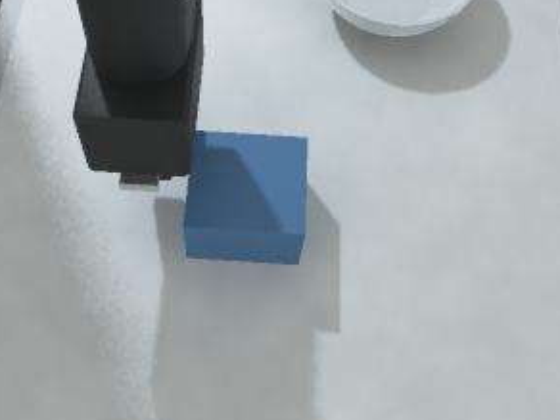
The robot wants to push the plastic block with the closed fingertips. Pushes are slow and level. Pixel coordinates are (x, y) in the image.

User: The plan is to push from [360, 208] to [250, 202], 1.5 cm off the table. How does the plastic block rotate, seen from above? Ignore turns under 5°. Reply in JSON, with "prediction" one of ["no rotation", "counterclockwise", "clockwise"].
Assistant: {"prediction": "no rotation"}

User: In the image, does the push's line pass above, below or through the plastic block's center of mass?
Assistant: Through it

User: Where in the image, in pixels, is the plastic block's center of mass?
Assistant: [246, 198]

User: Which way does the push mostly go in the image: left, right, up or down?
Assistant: left
